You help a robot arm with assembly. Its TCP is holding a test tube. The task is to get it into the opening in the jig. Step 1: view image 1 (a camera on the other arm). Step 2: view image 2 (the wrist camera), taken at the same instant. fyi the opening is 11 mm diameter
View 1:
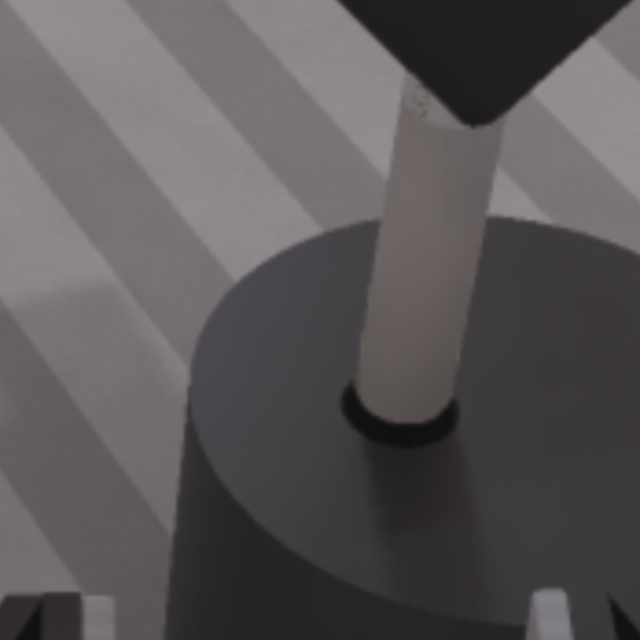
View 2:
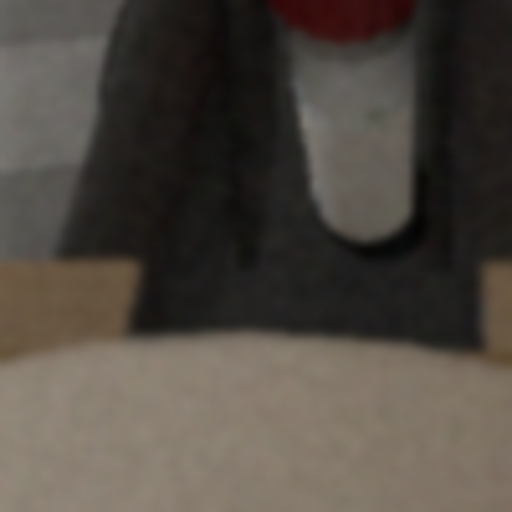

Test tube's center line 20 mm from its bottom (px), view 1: (430, 236)
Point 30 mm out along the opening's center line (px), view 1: (443, 163)
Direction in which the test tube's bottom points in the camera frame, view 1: [-0.05, 0.68, 0.73]
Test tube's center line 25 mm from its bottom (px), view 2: (358, 117)
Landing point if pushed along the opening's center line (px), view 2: (365, 194)
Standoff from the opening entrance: 0 mm
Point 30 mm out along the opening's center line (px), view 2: (375, 111)
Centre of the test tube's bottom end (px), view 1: (402, 394)
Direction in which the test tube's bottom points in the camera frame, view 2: [0.00, 0.33, 0.94]
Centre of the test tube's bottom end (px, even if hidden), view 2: (365, 193)
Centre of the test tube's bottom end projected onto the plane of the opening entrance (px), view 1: (402, 395)
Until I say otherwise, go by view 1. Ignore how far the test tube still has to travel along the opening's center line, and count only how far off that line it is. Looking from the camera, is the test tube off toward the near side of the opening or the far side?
Far side
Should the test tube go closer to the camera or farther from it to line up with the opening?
Closer
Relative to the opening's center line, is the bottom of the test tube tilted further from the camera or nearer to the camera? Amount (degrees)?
0°
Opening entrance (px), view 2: (381, 203)
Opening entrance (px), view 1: (399, 407)
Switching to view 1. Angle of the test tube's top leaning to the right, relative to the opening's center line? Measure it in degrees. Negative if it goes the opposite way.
0
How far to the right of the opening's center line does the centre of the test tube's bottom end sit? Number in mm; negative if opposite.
0
